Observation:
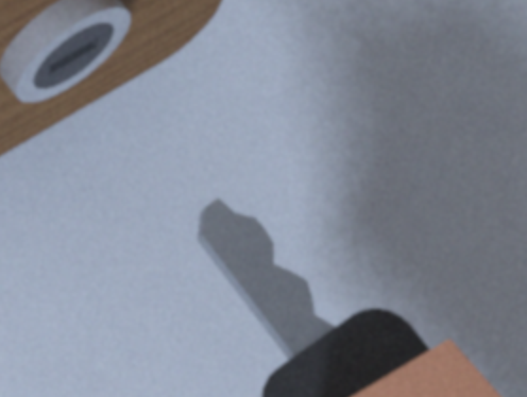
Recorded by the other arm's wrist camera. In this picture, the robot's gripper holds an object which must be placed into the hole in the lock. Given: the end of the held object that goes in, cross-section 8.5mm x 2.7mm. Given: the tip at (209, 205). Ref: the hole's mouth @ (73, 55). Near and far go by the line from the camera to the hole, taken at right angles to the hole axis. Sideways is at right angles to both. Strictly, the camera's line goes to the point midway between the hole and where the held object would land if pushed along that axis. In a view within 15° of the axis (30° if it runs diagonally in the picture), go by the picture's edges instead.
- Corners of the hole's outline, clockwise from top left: (50, 64), (98, 37), (96, 47), (48, 74)
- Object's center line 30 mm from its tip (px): (340, 375)
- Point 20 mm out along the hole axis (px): (153, 157)
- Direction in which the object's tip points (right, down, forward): [-0.57, -0.80, 0.21]
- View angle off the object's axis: 85 degrees
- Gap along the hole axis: 29.8 mm
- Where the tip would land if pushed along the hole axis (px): (88, 52)
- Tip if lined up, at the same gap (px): (195, 209)
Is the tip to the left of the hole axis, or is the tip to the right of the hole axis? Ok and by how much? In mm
Right, 2.0 mm
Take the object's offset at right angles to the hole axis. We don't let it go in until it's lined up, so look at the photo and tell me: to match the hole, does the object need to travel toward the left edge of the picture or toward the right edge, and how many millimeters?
Toward the left edge, 2.0 mm
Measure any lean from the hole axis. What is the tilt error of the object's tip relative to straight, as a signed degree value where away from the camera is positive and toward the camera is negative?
-9°
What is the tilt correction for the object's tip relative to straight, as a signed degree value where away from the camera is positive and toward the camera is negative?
+9°
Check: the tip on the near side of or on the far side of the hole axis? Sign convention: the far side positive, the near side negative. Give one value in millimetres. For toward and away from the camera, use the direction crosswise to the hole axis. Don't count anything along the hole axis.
2.8
